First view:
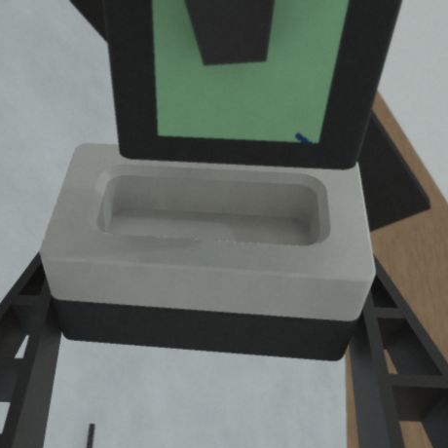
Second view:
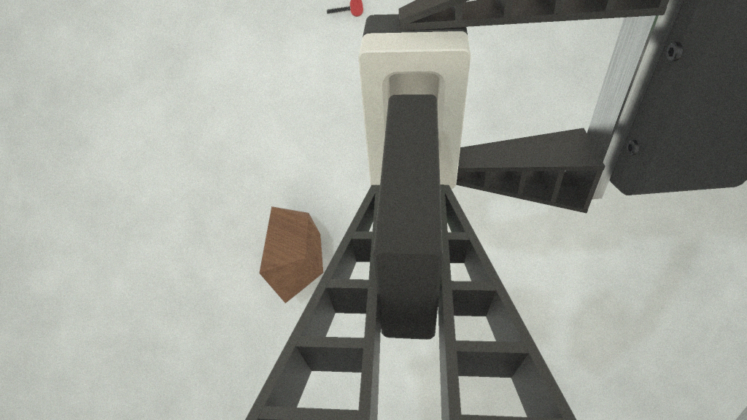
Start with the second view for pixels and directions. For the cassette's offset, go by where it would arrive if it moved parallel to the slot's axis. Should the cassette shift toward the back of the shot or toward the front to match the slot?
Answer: Toward the back
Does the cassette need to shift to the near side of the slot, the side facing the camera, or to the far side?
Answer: far
